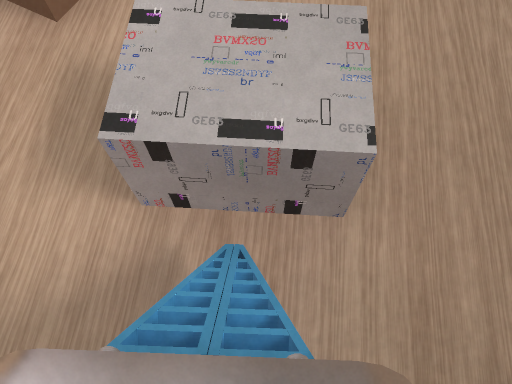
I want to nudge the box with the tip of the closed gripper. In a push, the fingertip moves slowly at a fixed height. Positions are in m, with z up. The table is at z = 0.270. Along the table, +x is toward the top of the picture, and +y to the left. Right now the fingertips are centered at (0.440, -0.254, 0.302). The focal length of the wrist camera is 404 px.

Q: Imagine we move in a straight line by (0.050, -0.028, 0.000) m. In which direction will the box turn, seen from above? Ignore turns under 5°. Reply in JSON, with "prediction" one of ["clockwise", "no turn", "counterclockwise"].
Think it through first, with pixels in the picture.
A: The push goes from (234, 258) to (303, 140).
In the picture, it goes mostly up.
The center of mass is at (245, 113).
The push's line passes right of the center of mass.
Pushing up, right of the center of mass, turns it counterclockwise.
Answer: {"prediction": "counterclockwise"}

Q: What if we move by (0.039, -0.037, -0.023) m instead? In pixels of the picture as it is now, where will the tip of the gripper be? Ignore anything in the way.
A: (320, 189)

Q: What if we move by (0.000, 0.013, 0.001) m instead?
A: (197, 257)

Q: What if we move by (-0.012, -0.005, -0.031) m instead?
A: (249, 305)

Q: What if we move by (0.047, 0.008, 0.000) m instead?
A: (218, 147)

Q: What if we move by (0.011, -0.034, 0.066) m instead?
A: (367, 132)

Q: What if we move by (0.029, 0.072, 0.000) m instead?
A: (54, 187)

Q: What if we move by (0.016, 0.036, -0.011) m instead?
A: (149, 226)

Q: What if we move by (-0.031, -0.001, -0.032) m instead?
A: (238, 355)
